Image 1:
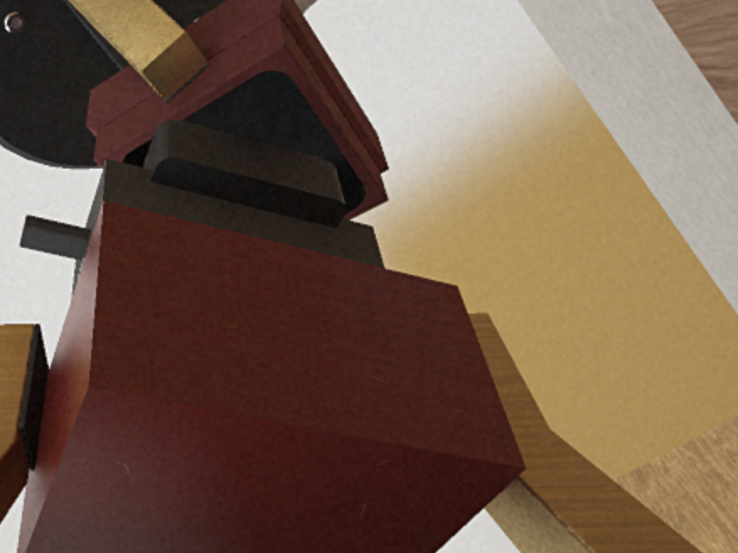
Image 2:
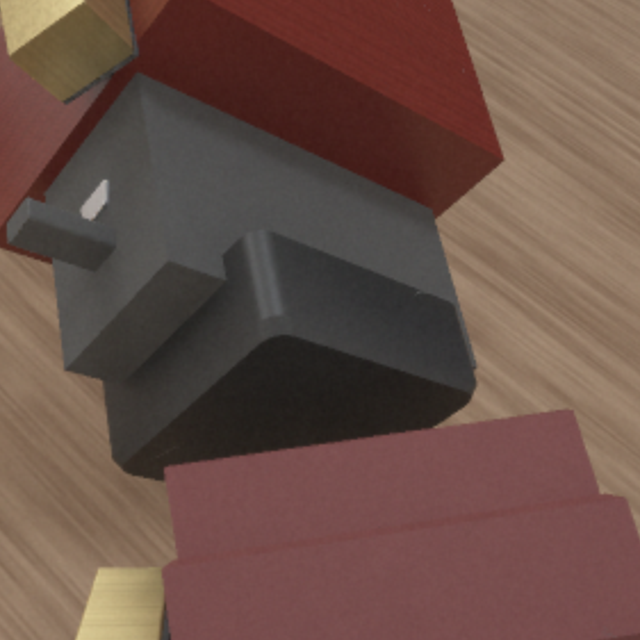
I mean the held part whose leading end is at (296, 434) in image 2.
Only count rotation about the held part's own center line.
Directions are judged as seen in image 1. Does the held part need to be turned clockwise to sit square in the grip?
no

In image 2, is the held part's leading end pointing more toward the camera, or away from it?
toward
